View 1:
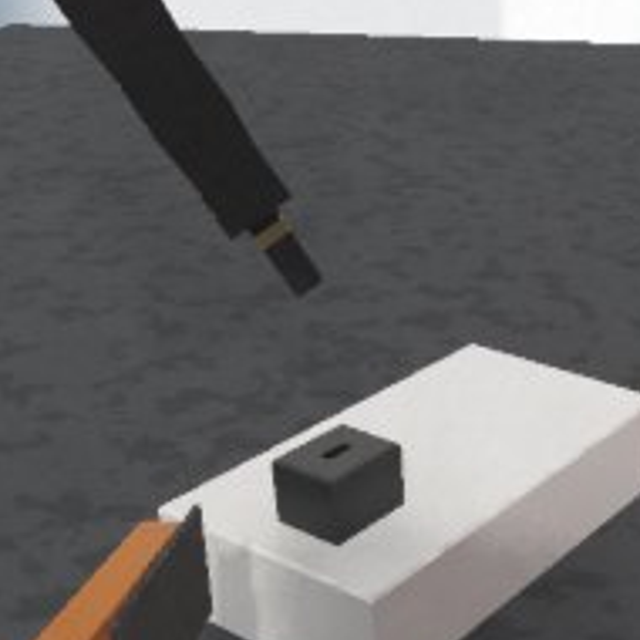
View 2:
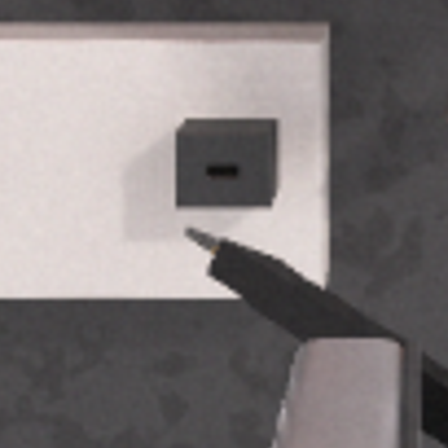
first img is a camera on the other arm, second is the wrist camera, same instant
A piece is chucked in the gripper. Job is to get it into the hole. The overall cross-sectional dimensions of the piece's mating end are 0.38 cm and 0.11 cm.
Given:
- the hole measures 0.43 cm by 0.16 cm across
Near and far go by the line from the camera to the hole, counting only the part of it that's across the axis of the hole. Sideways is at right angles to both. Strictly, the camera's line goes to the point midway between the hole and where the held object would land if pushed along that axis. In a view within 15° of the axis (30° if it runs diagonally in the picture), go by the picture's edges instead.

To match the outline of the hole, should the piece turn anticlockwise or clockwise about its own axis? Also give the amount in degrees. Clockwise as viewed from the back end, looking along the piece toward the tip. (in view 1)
Can't tell exactly from this view: probably between 21° anticlockwise and 58° anticlockwise. I'd look again from closer, or from another side.
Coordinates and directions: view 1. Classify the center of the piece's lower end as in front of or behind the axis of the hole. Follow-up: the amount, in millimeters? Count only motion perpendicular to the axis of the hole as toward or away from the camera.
1.6 mm behind
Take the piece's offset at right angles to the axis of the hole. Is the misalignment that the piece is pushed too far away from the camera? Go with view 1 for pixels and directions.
Yes
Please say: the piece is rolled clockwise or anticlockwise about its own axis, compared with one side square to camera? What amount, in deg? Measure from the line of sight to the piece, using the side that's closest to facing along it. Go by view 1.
Hard to tell from this view: somewhere between 25° clockwise and 23° anticlockwise. A closer look or another angle would help.
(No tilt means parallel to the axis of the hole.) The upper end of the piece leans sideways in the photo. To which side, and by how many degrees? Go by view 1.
Left, 23°
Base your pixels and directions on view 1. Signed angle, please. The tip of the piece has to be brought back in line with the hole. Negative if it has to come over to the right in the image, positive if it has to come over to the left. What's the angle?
23°
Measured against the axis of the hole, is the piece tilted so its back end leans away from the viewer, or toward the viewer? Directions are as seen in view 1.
Toward
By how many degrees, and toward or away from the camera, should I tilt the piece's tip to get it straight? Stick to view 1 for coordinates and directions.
23 degrees, toward the camera.
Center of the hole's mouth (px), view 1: [336, 450]
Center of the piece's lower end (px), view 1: [309, 287]
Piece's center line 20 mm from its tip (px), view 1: [217, 156]
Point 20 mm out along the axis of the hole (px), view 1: [323, 296]
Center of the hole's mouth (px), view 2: [222, 171]
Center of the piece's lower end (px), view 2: [197, 234]
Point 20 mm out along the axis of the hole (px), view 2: [199, 215]
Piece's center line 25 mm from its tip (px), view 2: [295, 302]
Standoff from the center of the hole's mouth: 20.6 mm
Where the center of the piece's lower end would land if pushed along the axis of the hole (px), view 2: [222, 187]
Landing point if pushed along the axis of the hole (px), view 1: [324, 445]
